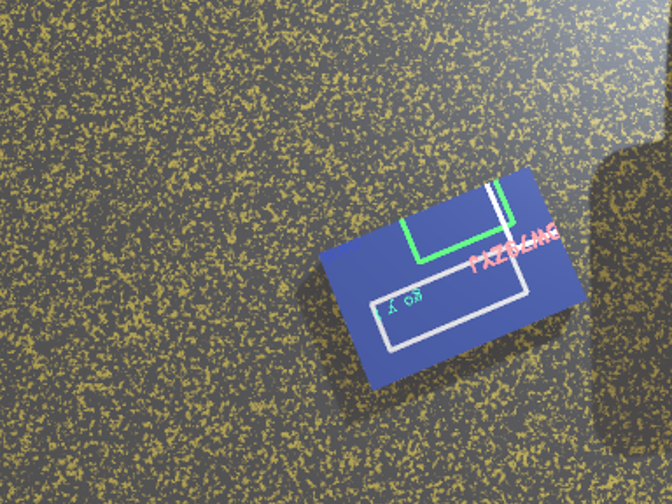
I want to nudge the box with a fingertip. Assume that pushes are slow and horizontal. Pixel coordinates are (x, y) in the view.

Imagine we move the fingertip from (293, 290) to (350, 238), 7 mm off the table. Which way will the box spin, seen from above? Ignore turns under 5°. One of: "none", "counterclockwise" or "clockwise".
clockwise
